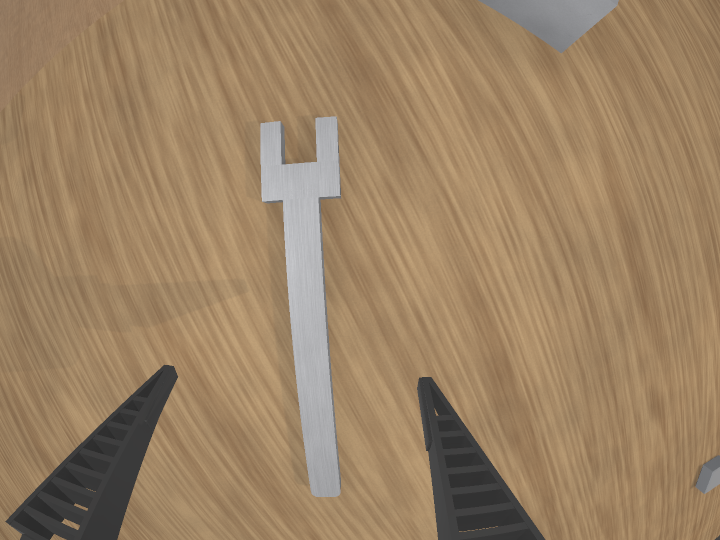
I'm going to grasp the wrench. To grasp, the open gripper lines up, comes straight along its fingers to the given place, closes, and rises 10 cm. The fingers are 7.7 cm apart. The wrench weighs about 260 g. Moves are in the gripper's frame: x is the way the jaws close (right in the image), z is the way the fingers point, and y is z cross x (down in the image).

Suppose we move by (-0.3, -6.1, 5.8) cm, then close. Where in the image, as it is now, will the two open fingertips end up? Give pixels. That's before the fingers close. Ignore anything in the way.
(199, 142) and (403, 138)

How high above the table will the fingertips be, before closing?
4.0 cm

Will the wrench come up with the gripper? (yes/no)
no
